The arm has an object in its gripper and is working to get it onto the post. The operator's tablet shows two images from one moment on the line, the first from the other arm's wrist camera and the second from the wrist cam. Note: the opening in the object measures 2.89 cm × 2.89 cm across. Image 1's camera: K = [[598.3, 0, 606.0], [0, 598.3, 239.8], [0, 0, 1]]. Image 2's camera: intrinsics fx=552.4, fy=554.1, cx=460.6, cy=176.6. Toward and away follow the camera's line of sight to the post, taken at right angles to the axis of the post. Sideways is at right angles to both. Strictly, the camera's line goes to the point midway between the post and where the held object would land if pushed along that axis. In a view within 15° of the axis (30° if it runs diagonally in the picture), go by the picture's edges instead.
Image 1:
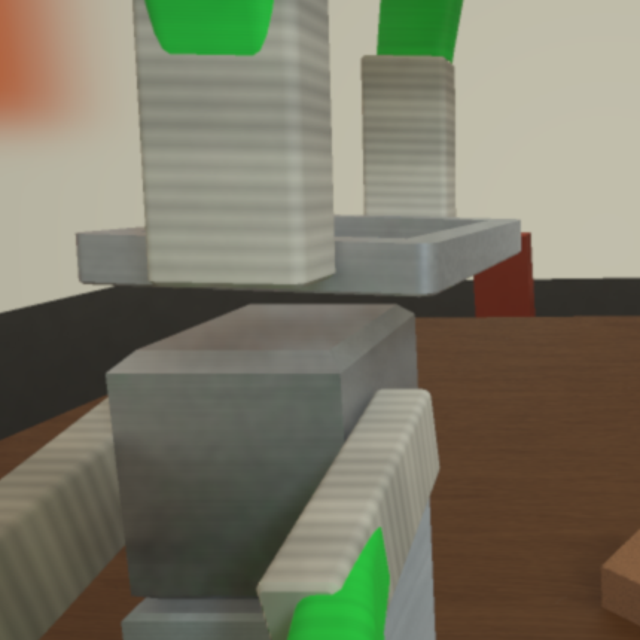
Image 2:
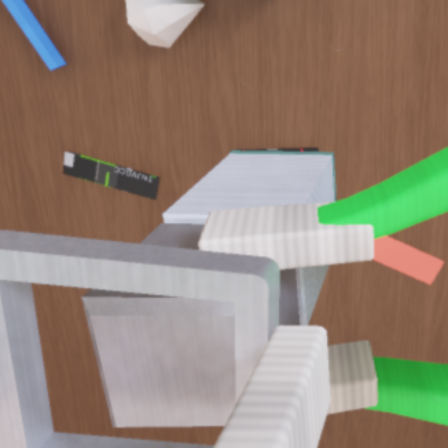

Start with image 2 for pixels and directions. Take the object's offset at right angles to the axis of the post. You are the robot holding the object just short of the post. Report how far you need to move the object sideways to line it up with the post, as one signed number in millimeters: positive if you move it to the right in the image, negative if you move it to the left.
+4.4 mm
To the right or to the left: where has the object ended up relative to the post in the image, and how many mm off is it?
To the left, 4.4 mm
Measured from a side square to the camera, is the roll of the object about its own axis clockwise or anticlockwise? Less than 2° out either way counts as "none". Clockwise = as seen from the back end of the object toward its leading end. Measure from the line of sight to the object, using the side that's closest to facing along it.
Anticlockwise
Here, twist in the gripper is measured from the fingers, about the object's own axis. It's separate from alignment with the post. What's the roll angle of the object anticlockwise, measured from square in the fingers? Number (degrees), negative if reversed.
-5
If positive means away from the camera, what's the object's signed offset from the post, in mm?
-7.9 mm
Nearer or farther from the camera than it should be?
nearer
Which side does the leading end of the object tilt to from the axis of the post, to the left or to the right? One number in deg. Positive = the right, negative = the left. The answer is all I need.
2
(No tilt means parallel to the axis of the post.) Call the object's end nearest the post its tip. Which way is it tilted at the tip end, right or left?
right
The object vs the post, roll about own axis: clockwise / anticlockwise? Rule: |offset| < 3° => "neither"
Clockwise
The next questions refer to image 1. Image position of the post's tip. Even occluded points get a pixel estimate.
(284, 324)
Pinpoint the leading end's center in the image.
(345, 264)
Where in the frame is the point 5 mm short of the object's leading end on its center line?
(345, 225)
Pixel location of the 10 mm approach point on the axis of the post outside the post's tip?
(278, 248)
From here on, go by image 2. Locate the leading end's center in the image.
(146, 360)
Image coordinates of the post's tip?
(173, 373)
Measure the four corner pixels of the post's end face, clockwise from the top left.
(90, 315), (235, 315), (249, 425), (116, 427)
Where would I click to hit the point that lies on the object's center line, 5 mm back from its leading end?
(126, 384)
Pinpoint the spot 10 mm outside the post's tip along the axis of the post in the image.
(143, 420)
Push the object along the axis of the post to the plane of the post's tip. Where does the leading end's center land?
(171, 326)
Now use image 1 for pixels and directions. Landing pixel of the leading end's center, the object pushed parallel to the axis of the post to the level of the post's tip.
(349, 326)
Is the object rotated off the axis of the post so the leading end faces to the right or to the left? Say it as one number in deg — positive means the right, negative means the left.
-2
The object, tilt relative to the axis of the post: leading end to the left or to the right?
Left
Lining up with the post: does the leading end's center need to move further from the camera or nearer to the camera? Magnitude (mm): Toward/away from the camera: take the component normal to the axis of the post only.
Further, 4.9 mm
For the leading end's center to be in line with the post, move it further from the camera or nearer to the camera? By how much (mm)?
Further, 4.9 mm
